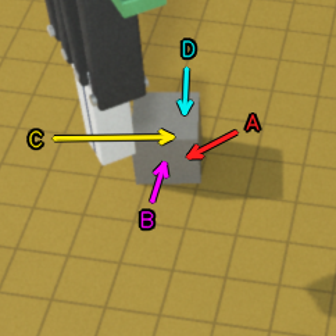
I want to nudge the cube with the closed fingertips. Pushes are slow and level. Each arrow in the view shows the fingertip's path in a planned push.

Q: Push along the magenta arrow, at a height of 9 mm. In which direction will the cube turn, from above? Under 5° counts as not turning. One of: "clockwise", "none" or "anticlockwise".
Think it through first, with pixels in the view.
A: The push goes from (152, 201) to (164, 163).
In the view, it goes mostly up.
The center of mass is at (167, 138). Projected to the push's height, it's at (168, 147).
The push's line passes through the center of mass.
Pushing up, through the center of mass, slides it with almost no turn.
Answer: none
